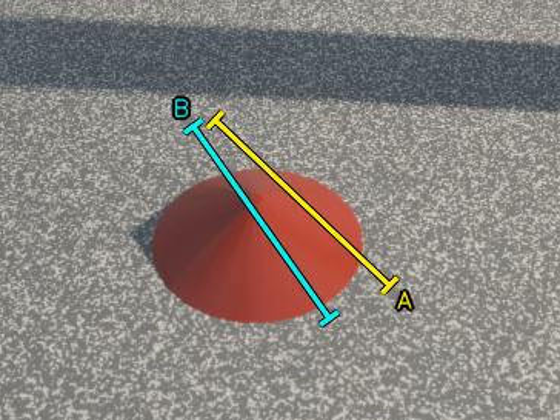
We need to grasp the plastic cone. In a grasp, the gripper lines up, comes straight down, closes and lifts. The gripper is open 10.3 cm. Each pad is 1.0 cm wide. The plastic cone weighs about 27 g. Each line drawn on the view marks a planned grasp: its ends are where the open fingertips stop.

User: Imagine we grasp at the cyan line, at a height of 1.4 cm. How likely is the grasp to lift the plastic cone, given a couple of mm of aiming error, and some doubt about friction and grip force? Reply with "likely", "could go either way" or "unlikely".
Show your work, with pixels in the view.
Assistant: Open fingertips: (193, 126) and (329, 318)
Way in: clear.
The fingers overlap it by 0.5 cm from their tips.
They meet a corner or a slope.
That's too steep for friction to hold.
Answer: unlikely
